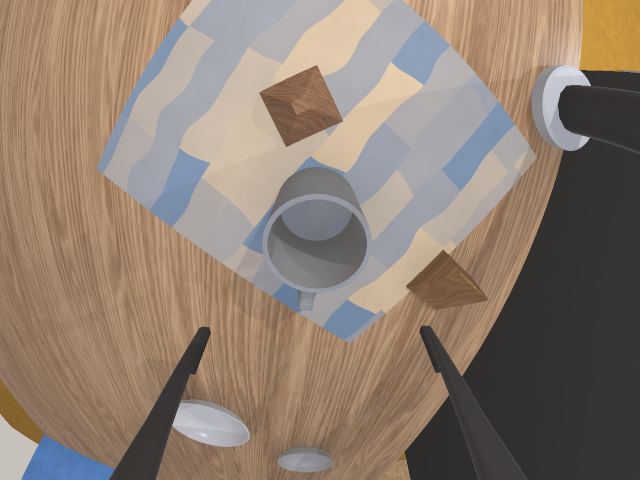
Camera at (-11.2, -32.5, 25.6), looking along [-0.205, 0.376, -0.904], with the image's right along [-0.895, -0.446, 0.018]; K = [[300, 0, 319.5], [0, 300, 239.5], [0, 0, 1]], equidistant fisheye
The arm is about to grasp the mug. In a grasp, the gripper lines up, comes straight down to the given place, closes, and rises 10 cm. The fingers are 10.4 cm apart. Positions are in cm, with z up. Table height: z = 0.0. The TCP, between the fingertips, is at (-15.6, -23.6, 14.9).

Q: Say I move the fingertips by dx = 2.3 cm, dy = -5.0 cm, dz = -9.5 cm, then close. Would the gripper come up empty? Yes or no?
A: Yes

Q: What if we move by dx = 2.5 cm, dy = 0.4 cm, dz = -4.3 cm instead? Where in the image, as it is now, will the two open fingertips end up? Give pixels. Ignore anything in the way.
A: (191, 271) and (362, 272)

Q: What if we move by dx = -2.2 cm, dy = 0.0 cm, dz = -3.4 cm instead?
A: (260, 305) and (431, 301)
